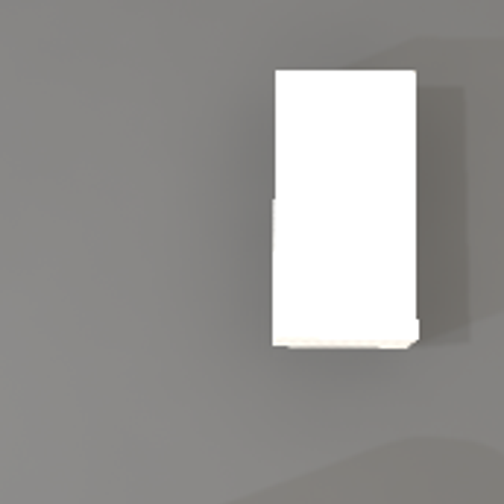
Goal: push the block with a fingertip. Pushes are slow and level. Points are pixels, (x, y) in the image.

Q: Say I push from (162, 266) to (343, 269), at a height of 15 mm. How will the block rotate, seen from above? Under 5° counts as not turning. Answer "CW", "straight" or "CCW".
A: CCW
